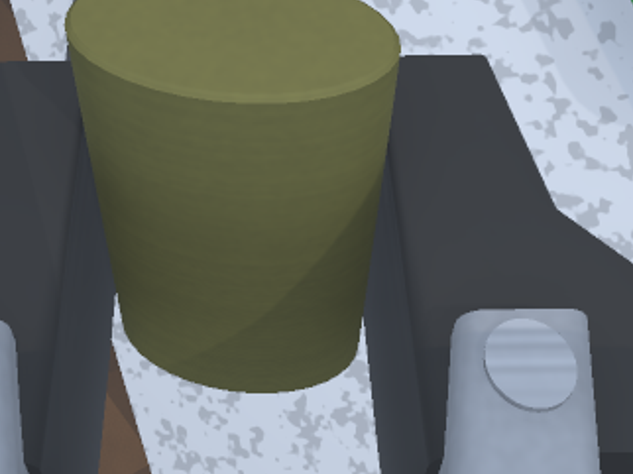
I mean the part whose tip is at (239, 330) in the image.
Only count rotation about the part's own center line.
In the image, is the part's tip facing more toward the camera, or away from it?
away
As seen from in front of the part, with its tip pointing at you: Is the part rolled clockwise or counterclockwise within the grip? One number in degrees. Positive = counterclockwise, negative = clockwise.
9
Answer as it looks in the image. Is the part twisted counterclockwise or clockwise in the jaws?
clockwise
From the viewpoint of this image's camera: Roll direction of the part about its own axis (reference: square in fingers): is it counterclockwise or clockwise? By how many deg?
clockwise, 9°
